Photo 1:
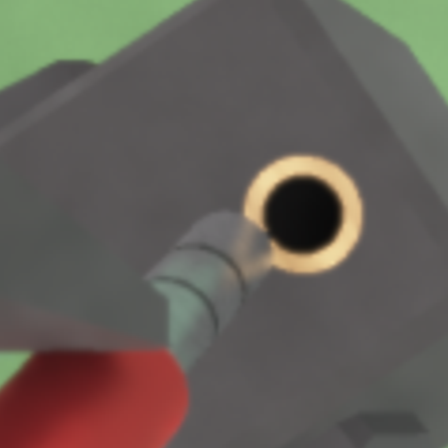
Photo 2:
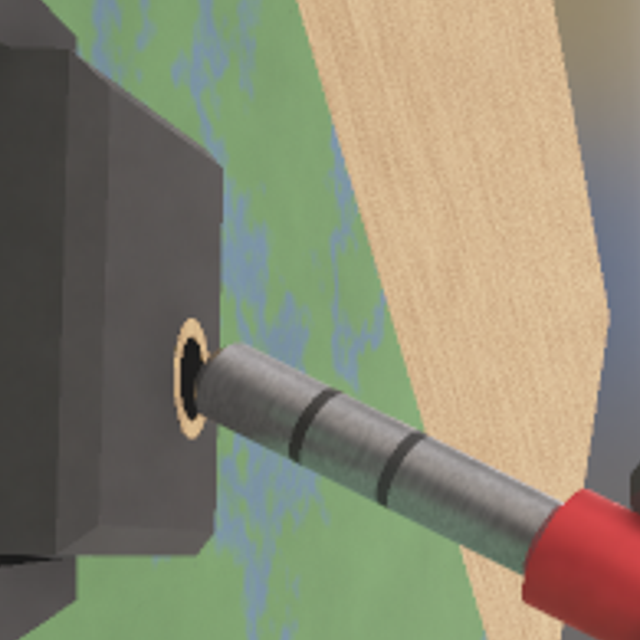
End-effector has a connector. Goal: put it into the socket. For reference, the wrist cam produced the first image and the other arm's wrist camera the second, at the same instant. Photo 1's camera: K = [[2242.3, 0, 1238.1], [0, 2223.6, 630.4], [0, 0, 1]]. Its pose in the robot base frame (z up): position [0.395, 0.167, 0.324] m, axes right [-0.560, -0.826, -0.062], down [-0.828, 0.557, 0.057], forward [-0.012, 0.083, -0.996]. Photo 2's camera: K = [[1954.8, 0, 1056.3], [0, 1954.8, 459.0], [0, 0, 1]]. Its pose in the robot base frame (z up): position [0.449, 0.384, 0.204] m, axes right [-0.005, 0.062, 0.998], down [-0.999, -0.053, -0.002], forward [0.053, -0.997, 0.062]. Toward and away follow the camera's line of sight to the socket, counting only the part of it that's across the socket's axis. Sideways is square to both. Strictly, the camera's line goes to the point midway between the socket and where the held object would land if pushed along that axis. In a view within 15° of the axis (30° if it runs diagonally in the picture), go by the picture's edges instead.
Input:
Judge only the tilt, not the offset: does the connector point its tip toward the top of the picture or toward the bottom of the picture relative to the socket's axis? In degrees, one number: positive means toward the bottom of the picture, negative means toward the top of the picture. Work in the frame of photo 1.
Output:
-23

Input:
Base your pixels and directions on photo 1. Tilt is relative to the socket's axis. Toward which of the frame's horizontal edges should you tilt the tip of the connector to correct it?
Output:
Toward the bottom edge

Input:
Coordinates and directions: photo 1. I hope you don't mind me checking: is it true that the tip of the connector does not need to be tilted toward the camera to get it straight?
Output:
No

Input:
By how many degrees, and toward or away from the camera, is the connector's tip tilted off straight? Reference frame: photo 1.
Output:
17 degrees, away from the camera.

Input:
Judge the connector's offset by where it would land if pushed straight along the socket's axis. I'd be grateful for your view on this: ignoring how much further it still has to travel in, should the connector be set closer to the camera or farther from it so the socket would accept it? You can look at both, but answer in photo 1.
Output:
closer

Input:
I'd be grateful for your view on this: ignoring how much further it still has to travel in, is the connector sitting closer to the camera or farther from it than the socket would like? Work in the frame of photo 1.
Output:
farther
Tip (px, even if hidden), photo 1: (234, 246)
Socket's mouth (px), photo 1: (303, 214)
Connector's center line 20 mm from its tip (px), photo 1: (157, 334)
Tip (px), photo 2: (212, 374)
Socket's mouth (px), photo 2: (191, 378)
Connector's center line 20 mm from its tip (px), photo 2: (441, 488)
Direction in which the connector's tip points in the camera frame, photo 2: [-0.90, -0.44, 0.07]
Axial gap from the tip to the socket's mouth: 3.0 mm
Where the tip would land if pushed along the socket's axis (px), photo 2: (171, 373)
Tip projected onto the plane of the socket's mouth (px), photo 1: (250, 251)

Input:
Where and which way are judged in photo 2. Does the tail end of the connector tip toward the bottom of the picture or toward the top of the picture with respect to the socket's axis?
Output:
Down

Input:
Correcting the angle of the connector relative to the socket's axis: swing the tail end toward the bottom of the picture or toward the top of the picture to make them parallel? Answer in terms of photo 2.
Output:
Up
